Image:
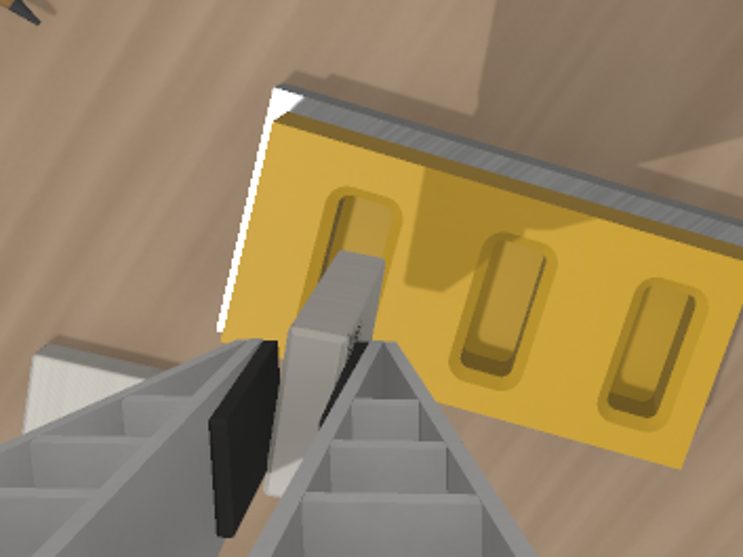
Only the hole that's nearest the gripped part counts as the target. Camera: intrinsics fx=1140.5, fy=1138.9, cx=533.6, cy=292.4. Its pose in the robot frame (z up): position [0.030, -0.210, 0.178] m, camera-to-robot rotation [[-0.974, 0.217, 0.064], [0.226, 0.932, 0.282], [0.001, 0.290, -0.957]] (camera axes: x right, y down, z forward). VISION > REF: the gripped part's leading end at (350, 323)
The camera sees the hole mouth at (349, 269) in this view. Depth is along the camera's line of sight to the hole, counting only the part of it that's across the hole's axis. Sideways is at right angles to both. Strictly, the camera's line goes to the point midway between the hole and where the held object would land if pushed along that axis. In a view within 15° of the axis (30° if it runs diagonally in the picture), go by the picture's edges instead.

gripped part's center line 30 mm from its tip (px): (314, 397)
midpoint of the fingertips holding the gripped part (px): (319, 390)
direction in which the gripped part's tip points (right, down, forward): [0.00, -0.29, 0.96]
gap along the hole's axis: 29.2 mm
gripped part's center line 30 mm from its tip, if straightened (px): (314, 397)
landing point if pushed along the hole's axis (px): (376, 271)

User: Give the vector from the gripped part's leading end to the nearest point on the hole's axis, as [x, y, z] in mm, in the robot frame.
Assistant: [4.6, -1.4, 0.0]

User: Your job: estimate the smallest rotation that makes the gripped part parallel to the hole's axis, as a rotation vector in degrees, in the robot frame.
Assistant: [0, 0, 0]

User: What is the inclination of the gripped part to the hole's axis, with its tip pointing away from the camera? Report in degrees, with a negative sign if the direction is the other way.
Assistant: 0

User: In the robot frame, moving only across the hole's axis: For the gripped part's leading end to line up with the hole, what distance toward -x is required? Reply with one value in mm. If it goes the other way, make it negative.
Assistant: -4.6

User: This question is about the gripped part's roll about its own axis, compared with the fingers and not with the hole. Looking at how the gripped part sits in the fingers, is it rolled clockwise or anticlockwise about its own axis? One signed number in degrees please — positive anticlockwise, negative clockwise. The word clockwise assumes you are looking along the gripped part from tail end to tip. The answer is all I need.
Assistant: -11

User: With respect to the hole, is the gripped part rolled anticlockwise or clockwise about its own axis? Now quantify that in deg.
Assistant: anticlockwise, 5°

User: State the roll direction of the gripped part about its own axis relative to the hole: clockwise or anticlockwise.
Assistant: anticlockwise
